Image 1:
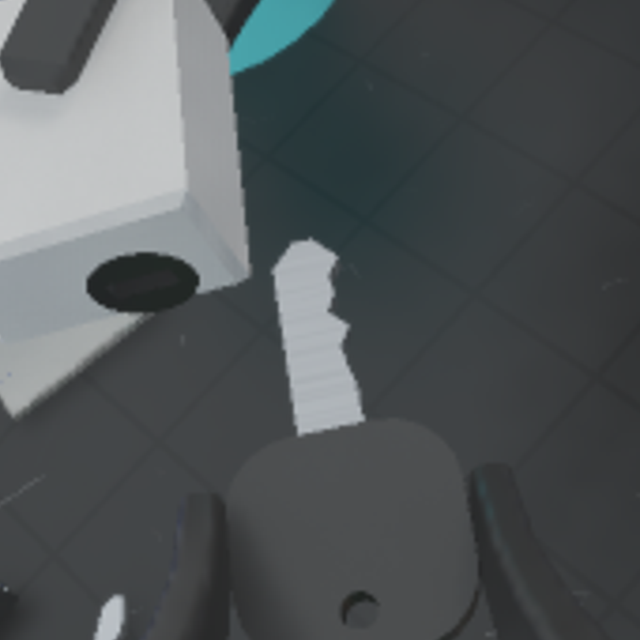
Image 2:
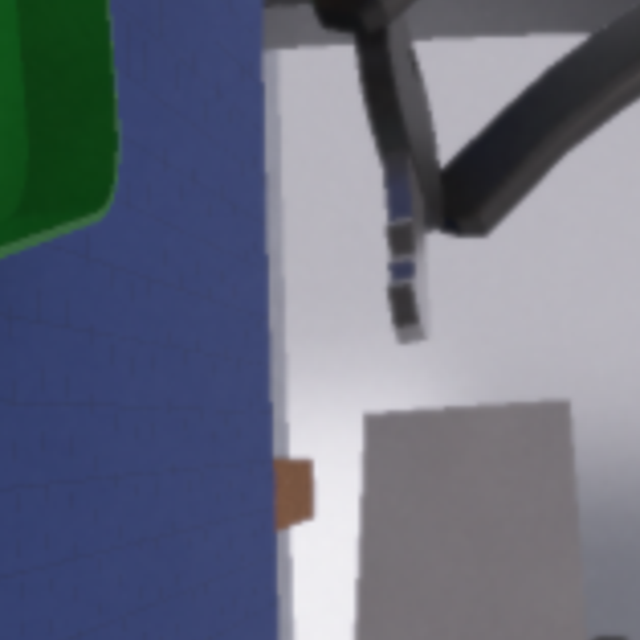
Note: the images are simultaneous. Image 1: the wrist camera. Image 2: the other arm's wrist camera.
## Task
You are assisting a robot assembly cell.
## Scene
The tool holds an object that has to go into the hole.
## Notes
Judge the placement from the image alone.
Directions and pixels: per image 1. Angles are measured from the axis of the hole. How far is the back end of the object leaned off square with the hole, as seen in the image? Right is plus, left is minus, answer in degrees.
2.3°
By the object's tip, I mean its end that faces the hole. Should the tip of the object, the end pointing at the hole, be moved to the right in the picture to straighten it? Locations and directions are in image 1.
Yes
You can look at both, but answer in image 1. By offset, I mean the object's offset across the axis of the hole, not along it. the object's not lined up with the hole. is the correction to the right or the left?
to the left
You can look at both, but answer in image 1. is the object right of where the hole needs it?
yes
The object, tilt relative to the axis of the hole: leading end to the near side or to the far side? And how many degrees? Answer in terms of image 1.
Near side, 1.6°
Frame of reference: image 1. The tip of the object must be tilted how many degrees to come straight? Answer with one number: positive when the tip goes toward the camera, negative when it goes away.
-1.6°
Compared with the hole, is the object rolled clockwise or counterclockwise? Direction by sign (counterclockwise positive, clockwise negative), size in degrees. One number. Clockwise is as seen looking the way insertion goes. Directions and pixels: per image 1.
-6.7
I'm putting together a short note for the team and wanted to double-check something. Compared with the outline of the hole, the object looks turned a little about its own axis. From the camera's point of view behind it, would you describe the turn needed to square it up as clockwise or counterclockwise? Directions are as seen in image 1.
Counterclockwise
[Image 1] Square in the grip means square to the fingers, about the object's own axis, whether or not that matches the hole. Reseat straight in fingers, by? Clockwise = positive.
+7.4°
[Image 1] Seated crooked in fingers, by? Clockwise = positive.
-7.4°
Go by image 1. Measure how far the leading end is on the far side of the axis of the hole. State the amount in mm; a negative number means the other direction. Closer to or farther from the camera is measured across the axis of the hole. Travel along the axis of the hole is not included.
-5
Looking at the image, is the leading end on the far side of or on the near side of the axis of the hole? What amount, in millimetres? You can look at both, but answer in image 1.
Near side, 5 mm
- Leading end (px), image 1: [303, 247]
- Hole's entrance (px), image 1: [142, 284]
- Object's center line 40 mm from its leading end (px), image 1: [356, 575]
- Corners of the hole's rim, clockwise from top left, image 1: [105, 286], [169, 268], [180, 282], [117, 299]
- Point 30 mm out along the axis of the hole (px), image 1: [155, 517]
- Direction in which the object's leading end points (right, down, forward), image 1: [-0.10, -0.91, 0.39]
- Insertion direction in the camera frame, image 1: [-0.06, -0.91, 0.42]
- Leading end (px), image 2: [409, 334]
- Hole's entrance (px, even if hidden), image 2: [441, 475]
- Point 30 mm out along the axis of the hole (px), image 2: [441, 284]
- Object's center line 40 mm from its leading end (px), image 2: [399, 89]
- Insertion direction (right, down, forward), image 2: [-0.03, 0.81, -0.59]
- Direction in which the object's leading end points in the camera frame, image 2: [0.01, 0.82, -0.57]
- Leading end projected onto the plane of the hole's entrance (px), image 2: [409, 336]
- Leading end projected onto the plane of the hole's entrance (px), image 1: [303, 245]
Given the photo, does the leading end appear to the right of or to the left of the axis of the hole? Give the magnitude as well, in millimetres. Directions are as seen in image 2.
Left, 3 mm
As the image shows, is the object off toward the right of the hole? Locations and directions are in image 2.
No
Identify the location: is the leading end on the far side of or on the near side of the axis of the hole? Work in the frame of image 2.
Near side
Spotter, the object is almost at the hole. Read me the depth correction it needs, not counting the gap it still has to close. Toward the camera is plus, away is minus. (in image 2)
-20 mm
